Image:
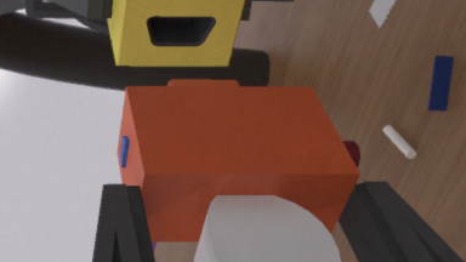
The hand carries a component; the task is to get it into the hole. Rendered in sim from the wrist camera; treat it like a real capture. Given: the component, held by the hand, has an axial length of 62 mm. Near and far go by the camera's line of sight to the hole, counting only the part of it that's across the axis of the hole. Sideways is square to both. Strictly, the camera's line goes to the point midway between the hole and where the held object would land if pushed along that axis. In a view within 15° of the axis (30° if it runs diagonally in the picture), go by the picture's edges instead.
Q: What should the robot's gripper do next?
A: It's lined up and straight, so push it straight in.
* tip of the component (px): [200, 91]
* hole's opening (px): [179, 31]
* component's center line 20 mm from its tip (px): [221, 153]
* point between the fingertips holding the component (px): [240, 200]
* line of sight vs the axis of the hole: 32 degrees
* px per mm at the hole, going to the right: 4.4
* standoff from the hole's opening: 24 mm
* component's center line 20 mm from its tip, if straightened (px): [221, 152]
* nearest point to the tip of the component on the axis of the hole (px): [200, 90]
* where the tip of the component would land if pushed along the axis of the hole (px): [179, 32]
